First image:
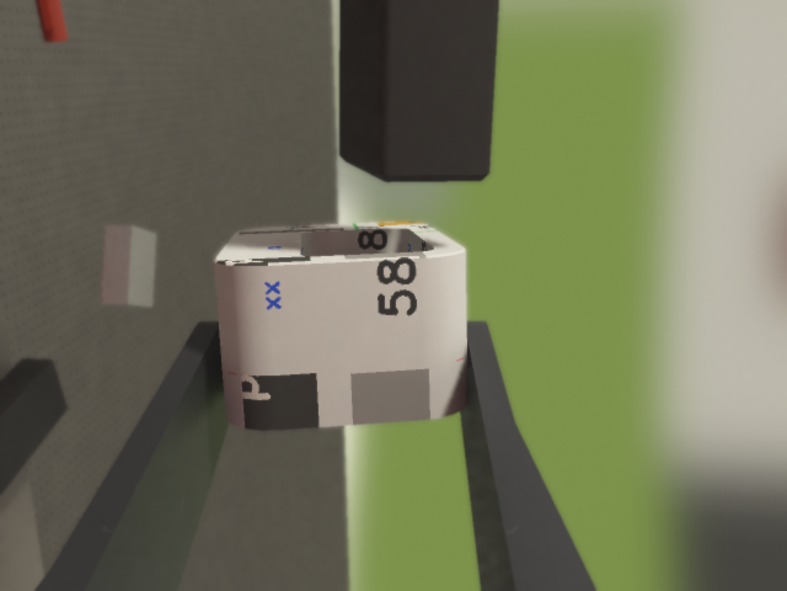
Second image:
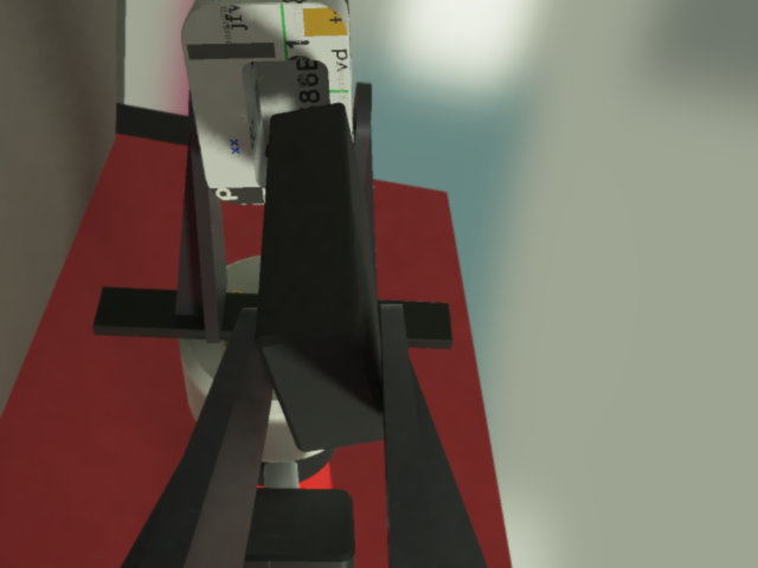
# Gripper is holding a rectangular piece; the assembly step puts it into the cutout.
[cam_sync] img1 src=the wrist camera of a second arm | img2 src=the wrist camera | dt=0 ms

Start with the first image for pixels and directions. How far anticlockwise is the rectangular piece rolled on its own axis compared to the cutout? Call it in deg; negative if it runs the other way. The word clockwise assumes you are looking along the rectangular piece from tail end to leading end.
9
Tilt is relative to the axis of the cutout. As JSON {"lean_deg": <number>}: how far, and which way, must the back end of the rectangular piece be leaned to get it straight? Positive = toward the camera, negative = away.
{"lean_deg": -4}
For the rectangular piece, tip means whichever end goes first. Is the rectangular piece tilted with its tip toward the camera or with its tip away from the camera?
It's tilted 4° with its tip away from the camera.
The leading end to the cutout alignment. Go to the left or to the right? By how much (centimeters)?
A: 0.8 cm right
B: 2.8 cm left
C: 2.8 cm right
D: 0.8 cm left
D
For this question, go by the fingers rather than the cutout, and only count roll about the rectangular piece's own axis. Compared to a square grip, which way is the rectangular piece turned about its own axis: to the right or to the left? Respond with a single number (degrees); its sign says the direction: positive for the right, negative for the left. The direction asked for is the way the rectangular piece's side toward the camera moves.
8
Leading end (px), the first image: [407, 170]
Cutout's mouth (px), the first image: [361, 240]
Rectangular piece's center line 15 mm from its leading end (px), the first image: [410, 77]
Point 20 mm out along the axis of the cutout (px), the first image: [356, 122]
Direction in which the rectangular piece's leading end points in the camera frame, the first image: [-0.02, 0.96, 0.26]
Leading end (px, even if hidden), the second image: [321, 163]
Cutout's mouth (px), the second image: [290, 128]
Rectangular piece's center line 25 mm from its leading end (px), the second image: [322, 226]
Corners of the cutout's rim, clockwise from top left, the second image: [240, 61], [327, 59], [335, 187], [256, 189]
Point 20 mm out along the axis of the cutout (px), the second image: [284, 166]
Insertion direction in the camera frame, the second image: [-0.02, -0.61, 0.79]
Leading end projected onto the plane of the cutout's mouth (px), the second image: [322, 140]
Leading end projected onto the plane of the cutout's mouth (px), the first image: [409, 241]
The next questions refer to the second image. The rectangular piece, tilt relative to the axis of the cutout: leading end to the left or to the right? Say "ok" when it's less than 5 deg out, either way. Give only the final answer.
ok
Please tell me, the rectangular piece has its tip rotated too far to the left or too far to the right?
Too far to the left.
